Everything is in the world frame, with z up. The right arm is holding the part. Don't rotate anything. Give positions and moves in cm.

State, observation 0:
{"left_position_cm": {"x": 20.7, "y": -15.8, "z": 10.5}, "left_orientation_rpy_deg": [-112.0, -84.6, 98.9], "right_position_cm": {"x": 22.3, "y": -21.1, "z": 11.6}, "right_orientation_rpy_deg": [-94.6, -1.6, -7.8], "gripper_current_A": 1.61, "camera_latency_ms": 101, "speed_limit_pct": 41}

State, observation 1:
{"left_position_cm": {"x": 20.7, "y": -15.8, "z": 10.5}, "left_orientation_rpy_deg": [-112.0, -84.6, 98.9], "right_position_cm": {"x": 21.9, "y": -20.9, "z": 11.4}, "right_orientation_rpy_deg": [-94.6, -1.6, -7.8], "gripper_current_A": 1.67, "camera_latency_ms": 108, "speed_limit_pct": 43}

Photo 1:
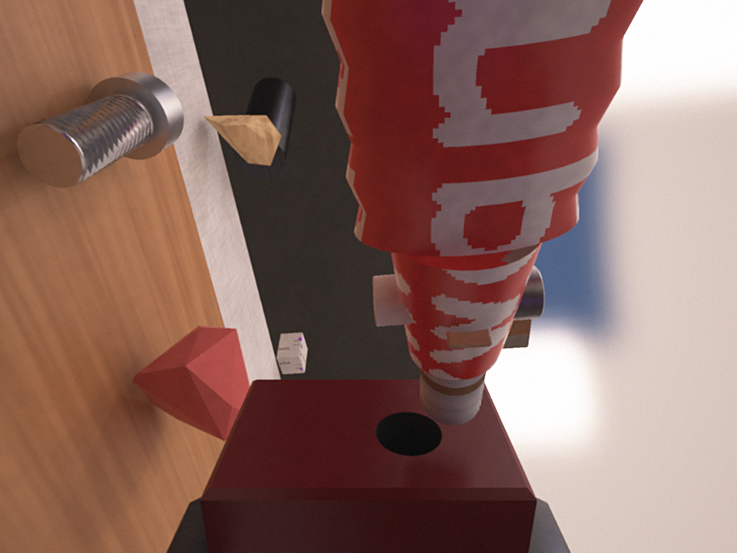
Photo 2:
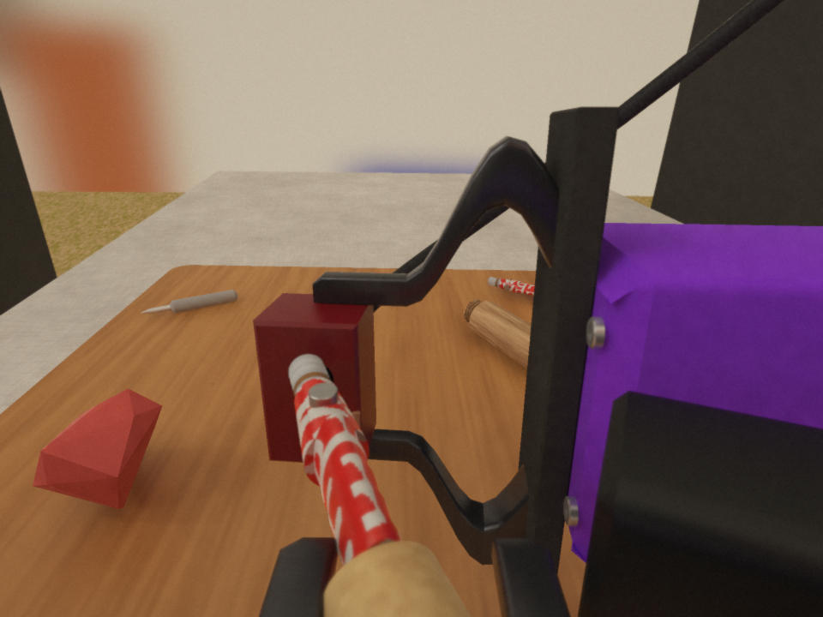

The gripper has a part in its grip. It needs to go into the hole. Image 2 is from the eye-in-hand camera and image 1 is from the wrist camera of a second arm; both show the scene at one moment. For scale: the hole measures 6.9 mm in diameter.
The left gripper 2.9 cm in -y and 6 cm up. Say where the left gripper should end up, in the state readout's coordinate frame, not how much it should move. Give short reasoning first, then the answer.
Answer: Now at {"x": 20.7, "y": -15.8, "z": 10.5}
Move by {"x": 0.0, "y": -2.9, "z": 6.0}
x: 20.7 + 0.0 = 20.7
y: -15.8 - 2.9 = -18.7
z: 10.5 + 6.0 = 16.5
Answer: {"x": 20.7, "y": -18.7, "z": 16.5}
